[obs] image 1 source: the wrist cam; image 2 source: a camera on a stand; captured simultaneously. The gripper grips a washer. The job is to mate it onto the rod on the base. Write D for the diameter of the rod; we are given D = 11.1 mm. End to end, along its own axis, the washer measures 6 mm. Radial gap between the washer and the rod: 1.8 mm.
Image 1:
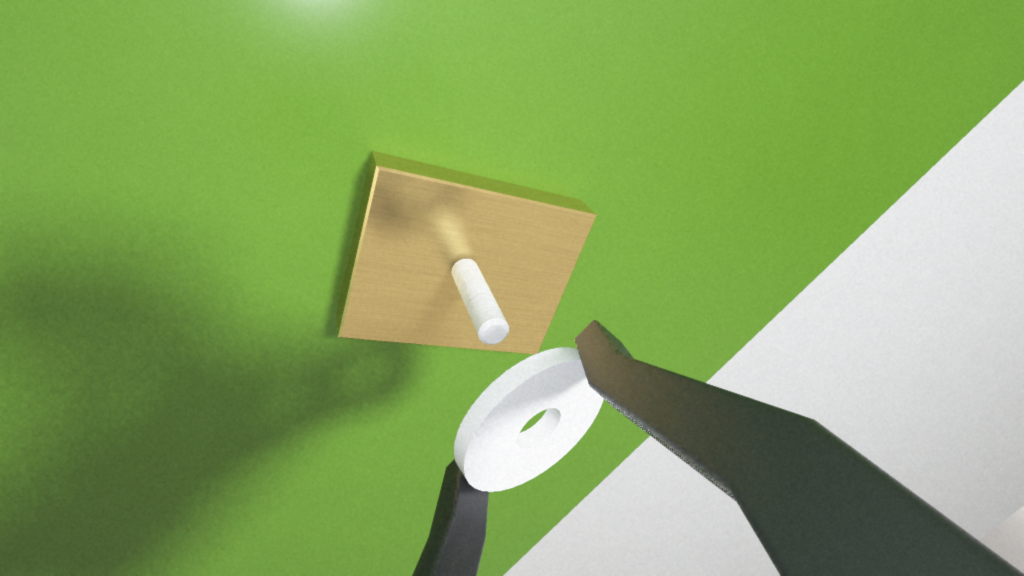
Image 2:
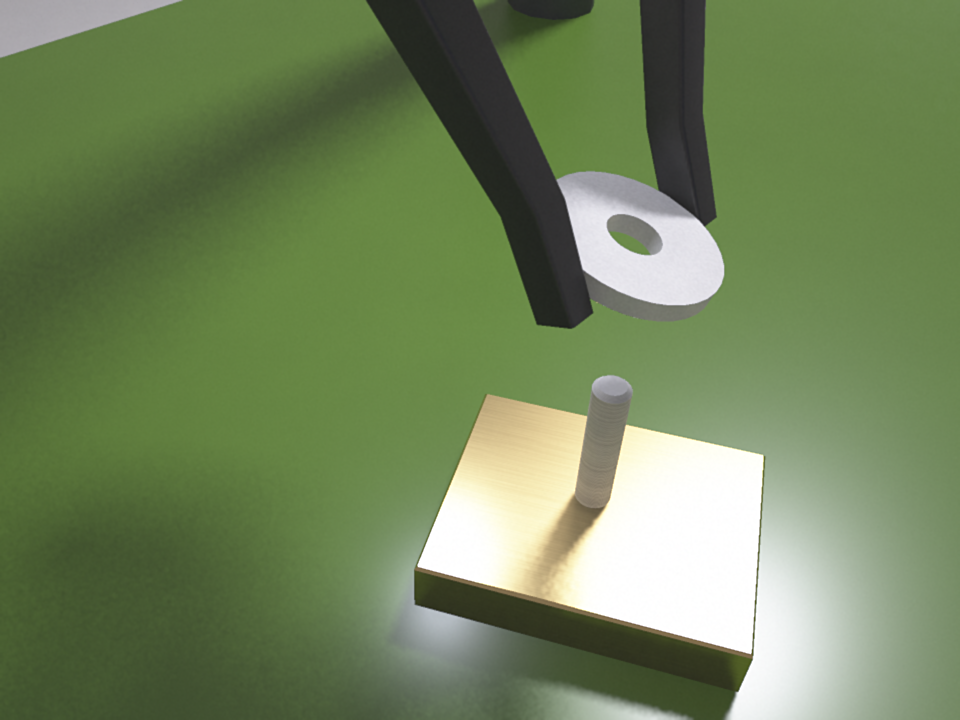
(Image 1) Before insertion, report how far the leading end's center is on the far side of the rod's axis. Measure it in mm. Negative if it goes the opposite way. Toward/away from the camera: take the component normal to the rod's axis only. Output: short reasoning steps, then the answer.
Image 1: leading end at (527, 414), rod at (494, 334)
Image 2: leading end at (624, 251), rod at (613, 385)
Let g be the gap along the axis, d the offset away from image 1's camera, and s the offset to the right in image 1
s ≈ -1.3 mm
In image 1 it looks 24.0 mm out along the axis: 0.64 g + 0.77 d = 24.0
In image 2 it looks 32.3 mm out along the axis: 0.74 g - 0.54 d + 0.39 s = 32.3
Solving: g = 41.8 mm, d = -3.5 mm
=> -3.5

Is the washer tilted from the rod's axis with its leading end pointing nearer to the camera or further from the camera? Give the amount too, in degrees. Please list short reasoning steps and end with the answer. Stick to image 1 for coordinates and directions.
If it were straight, the washer would be seen about 49° from end-on
It's seen about 60° from end-on
Its rear end leans 60 - 49 = 11° further from the camera, so its leading end points nearer to the camera
=> 11° nearer
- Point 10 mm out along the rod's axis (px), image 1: (503, 351)
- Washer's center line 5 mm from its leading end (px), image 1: (538, 426)
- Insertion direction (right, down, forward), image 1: [-0.30, -0.51, 0.80]
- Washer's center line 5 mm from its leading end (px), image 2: (633, 236)
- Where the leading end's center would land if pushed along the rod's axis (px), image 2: (602, 378)
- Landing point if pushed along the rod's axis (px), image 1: (488, 328)

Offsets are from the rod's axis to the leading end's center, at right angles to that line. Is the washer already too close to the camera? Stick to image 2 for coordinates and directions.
No

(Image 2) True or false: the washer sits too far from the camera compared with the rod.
True
